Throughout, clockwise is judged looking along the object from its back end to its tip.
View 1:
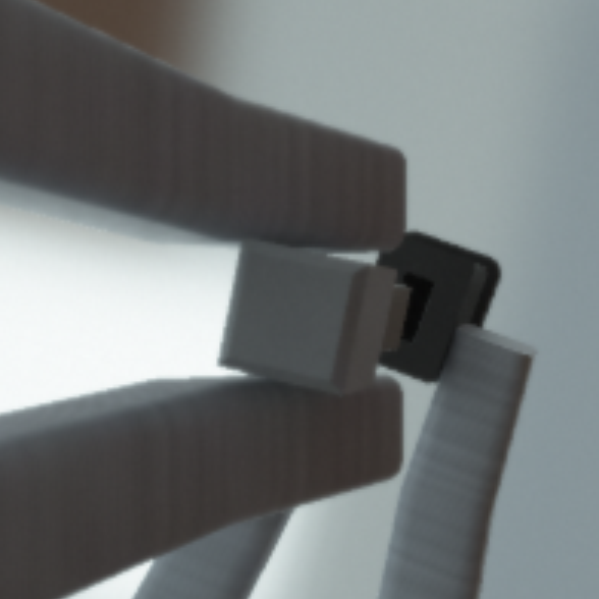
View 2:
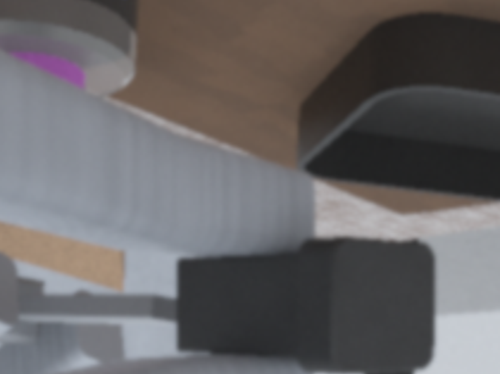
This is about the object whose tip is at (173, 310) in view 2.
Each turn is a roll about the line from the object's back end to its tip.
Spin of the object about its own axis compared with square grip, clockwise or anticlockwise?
Clockwise
